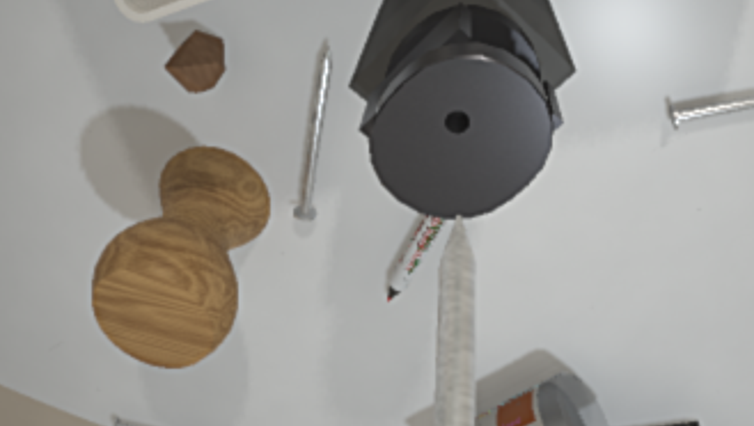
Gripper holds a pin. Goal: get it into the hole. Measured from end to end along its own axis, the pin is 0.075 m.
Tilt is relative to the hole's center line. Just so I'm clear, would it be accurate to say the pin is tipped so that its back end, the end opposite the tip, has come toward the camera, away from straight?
No
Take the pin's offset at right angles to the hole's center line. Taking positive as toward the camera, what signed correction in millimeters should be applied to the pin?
-8 mm
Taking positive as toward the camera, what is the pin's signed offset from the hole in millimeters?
+8 mm
